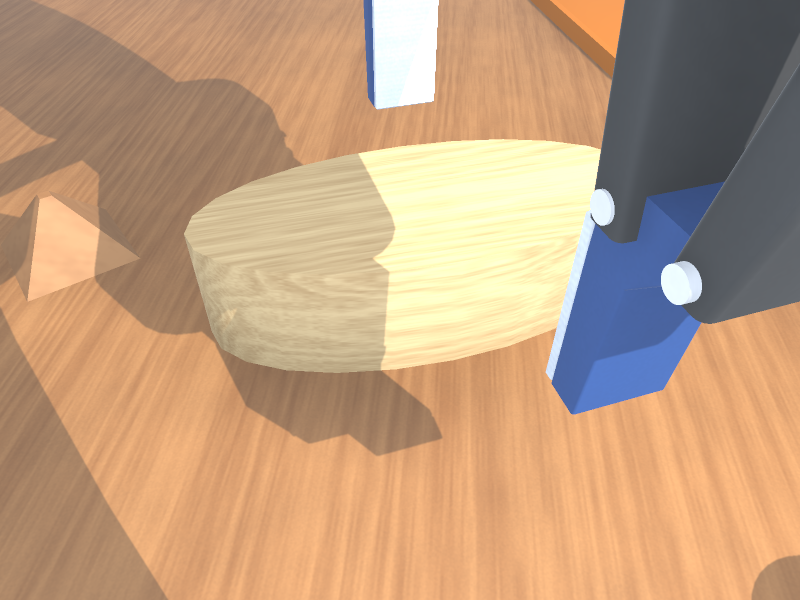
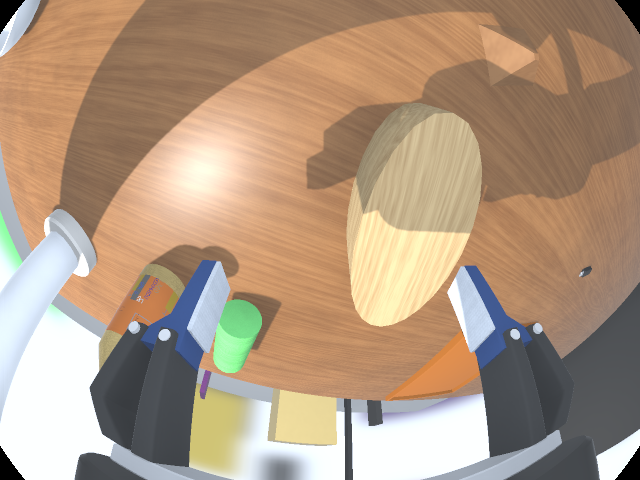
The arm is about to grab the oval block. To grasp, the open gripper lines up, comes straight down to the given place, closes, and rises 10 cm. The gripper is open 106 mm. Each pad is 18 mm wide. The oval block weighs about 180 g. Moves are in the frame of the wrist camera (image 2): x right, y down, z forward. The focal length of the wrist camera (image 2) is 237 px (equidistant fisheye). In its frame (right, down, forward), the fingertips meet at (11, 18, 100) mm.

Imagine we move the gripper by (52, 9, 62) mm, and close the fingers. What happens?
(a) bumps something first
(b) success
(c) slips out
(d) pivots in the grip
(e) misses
b

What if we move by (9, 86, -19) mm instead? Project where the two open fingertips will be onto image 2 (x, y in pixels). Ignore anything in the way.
(253, 447) and (456, 436)

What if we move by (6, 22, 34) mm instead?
(258, 303) and (430, 304)

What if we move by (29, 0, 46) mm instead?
(298, 266) and (453, 267)

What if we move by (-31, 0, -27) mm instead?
(134, 280) and (418, 297)
